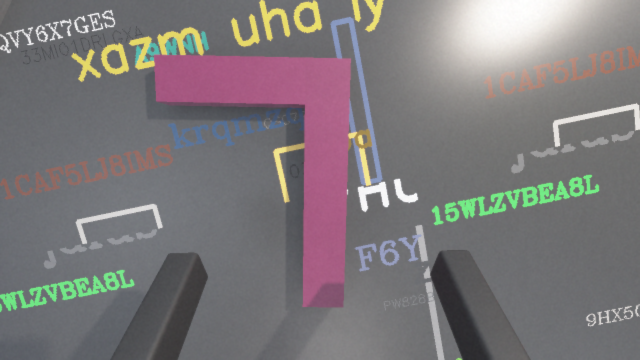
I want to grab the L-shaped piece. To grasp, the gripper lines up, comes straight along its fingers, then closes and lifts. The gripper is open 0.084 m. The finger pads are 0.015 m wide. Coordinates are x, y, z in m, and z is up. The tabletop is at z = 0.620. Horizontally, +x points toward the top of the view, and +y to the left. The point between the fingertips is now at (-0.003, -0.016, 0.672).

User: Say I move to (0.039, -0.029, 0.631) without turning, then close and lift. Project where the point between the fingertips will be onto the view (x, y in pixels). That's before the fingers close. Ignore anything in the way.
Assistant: (344, 150)

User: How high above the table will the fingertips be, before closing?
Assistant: 0.011 m

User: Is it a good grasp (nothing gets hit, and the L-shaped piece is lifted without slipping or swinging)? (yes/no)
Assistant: yes
